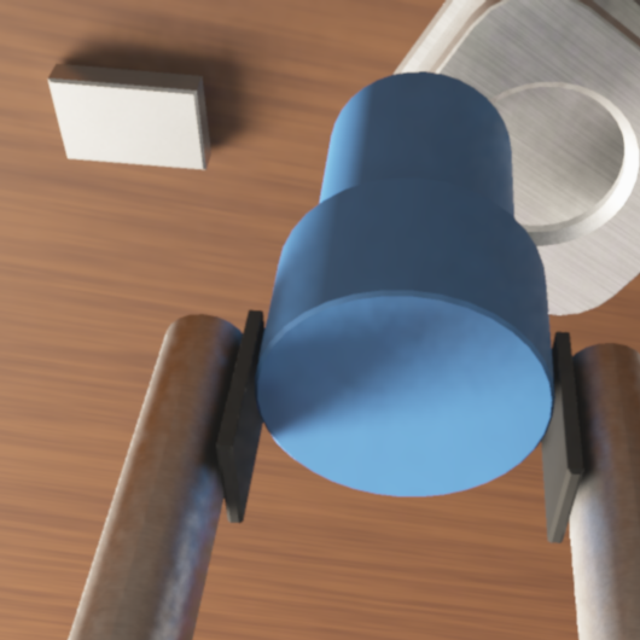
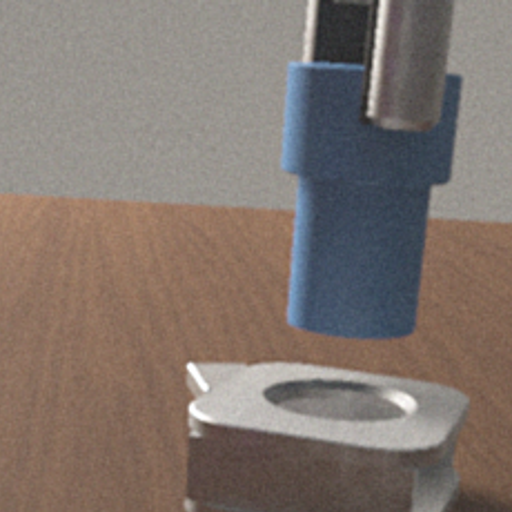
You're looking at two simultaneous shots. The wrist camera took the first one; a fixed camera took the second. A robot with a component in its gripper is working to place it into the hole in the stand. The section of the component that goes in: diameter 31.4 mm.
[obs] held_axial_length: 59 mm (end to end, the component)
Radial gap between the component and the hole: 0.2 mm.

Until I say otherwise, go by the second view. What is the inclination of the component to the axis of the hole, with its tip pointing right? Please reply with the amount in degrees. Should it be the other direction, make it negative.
0.0

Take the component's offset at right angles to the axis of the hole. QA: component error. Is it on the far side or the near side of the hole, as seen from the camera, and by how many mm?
Far side, 24.8 mm

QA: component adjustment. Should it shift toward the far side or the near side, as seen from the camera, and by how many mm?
Near side, 24.8 mm

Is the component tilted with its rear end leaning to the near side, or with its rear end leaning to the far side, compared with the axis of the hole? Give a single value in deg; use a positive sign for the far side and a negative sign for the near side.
0.0
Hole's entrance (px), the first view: [542, 170]
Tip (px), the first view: [421, 157]
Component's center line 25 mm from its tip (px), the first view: [415, 247]
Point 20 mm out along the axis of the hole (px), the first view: [548, 235]
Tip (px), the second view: [351, 324]
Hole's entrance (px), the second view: [339, 399]
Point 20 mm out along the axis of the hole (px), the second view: [347, 313]
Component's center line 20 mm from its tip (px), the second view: [359, 242]
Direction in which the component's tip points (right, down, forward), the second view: [-0.07, 0.93, 0.37]
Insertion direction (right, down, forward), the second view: [-0.07, 0.93, 0.37]
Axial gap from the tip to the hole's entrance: 12.3 mm
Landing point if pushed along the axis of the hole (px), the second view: [346, 373]
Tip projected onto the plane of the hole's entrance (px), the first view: [423, 118]
